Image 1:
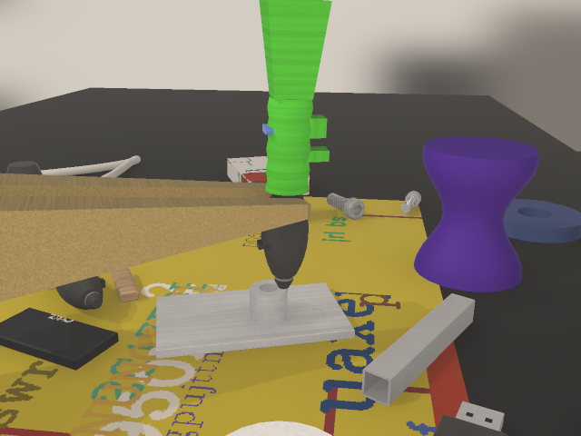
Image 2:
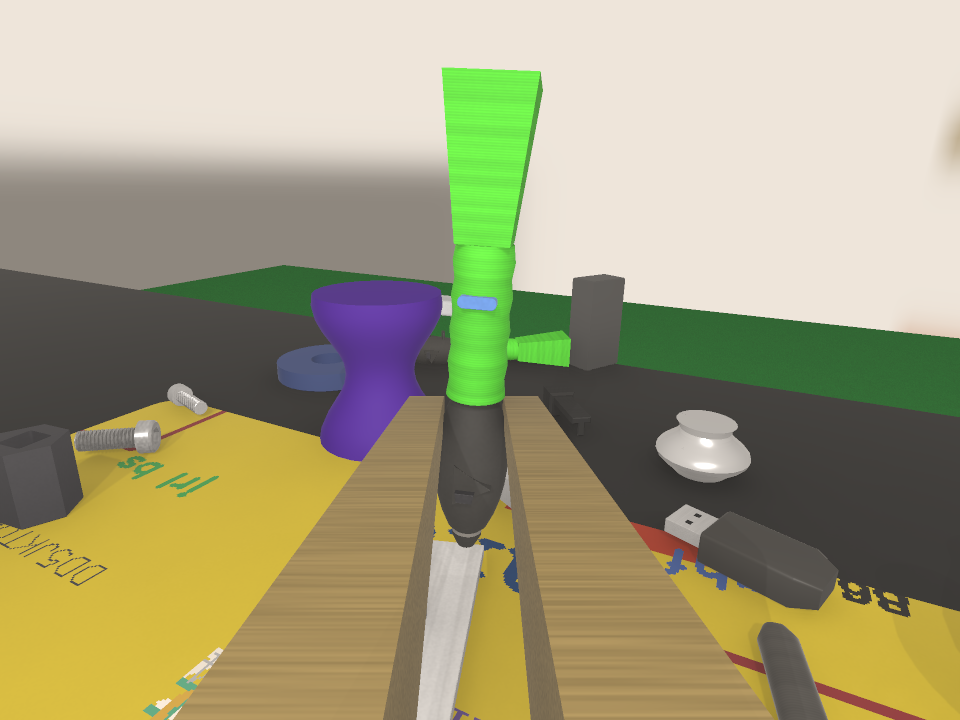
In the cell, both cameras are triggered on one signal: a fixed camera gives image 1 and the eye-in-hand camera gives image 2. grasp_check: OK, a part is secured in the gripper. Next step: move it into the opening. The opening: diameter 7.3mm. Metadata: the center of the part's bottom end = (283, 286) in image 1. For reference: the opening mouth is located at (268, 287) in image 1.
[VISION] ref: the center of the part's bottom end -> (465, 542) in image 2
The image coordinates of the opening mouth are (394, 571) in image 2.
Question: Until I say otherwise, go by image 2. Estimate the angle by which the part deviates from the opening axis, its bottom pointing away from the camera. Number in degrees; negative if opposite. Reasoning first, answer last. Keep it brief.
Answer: Bottom at (465, 542)
50 mm back along its center line: (479, 329)
If it were straight, that would be at (468, 330)
The difference has a component of 1.0 px further from the camera
At about 1.34 px/mm, that's 1.0 / 1.34 = 0.7 mm
Its top leans asin(0.7 / 50) = 1° that way, so its bottom points nearer to the camera
Answer: -1
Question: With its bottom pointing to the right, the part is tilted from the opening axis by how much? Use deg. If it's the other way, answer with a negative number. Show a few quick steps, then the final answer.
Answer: Bottom at (465, 542)
50 mm back along its center line: (479, 329)
If it were straight, that would be at (468, 330)
The difference has a component of 11.2 px to the right
At about 4.93 px/mm, that's 11.2 / 4.93 = 2.3 mm
Its top leans asin(2.3 / 50) = 3° that way, so its bottom points to the left
Answer: -3
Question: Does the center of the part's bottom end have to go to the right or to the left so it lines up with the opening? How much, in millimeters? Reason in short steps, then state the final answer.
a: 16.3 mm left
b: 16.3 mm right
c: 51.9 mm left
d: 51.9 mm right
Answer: Bottom at (465, 542), opening at (394, 571)
Gap along the axis ≈ 7.8 mm
Pushed straight in, it lands at (465, 571)
Its miss has a component of 70.8 px to the right
Scale that way ≈ 4.34 px/mm
Offset = 70.8 / 4.34 = 16.3 mm
Answer: a
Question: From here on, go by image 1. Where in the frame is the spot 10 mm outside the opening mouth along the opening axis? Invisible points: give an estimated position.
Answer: (268, 263)
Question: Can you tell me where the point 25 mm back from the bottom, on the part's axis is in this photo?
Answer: (286, 221)
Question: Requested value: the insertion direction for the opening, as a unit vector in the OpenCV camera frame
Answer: [-0.01, 0.95, 0.32]
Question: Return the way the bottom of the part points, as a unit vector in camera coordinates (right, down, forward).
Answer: [-0.04, 0.93, 0.36]
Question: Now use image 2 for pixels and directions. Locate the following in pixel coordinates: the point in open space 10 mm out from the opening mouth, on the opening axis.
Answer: (393, 534)
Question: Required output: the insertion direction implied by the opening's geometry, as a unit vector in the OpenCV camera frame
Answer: [-0.02, 0.95, 0.30]
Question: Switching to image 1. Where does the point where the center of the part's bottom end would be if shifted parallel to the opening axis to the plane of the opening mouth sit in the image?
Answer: (283, 306)
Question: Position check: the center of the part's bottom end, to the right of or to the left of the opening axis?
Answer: right
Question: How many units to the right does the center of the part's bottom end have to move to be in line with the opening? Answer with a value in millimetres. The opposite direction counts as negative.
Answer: -5.6
